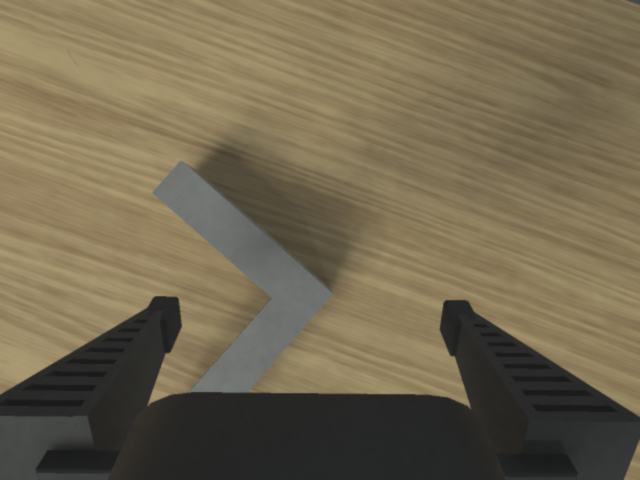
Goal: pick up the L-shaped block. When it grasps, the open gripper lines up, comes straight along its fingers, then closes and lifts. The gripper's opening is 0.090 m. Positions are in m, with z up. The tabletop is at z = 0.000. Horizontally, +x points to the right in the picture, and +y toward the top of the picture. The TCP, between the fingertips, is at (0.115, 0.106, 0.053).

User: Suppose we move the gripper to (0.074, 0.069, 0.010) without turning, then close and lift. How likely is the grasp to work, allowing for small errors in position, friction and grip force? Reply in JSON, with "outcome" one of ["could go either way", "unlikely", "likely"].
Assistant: {"outcome": "likely"}

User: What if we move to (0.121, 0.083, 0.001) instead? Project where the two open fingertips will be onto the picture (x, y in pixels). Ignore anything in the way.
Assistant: (224, 347) and (423, 349)

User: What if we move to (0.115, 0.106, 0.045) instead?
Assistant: (186, 309) and (435, 312)

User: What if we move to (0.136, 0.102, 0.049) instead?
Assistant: (241, 321) and (495, 324)

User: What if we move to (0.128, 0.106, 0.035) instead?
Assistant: (225, 306) and (461, 309)
